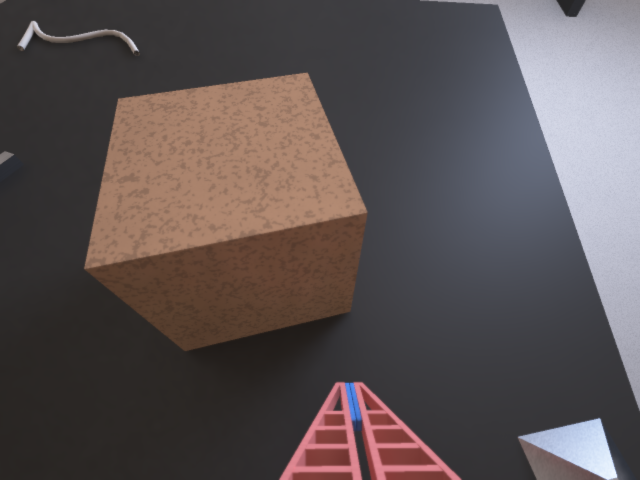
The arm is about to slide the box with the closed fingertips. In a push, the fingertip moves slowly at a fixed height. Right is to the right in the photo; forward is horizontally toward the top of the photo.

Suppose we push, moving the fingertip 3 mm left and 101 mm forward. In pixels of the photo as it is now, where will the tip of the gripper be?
(335, 204)

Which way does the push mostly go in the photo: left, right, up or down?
up

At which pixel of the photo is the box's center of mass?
(244, 214)

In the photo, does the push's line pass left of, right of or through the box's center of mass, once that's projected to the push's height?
Right of it

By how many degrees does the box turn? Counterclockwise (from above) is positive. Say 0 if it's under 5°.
36

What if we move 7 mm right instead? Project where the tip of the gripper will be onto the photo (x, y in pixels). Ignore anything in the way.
(366, 387)

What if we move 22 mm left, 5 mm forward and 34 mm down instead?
(302, 390)

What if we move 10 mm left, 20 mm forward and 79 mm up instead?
(324, 239)
